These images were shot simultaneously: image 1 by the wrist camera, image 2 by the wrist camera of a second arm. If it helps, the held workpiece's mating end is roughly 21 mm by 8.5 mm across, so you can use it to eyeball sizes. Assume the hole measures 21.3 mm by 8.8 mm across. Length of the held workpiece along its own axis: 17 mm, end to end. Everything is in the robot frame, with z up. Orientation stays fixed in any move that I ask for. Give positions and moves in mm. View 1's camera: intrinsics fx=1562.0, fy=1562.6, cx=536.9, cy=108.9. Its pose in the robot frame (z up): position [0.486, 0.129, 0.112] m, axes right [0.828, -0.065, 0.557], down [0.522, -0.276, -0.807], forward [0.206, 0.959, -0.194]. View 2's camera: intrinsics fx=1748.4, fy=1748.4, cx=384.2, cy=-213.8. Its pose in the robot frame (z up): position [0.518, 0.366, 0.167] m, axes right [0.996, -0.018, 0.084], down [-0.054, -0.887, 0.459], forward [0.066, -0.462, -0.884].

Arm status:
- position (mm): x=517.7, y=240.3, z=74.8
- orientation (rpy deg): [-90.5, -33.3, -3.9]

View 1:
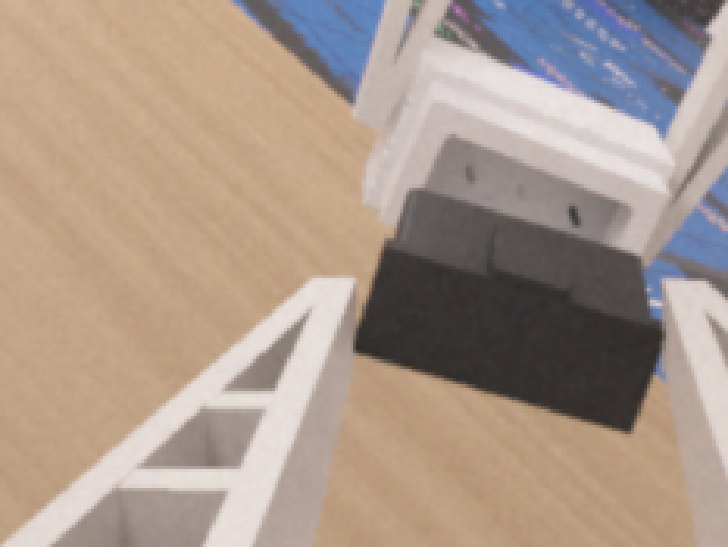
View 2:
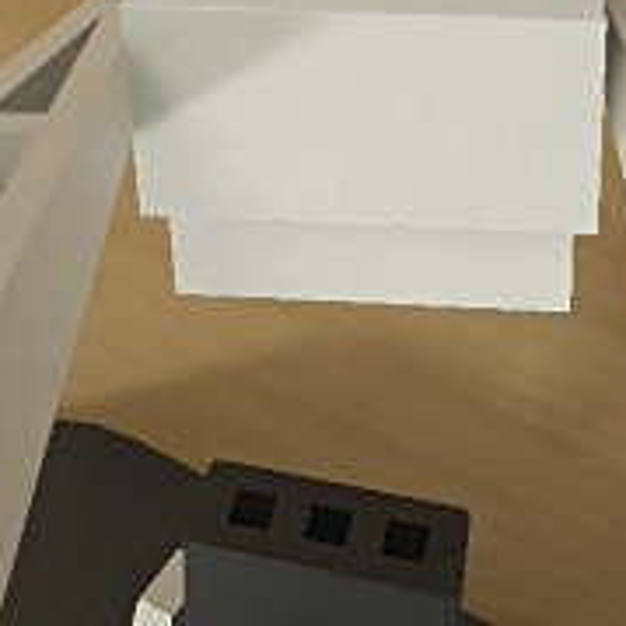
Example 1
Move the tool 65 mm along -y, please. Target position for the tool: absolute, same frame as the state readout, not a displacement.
x=517.7, y=175.3, z=74.8

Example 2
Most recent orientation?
[-90.5, -33.3, -3.9]
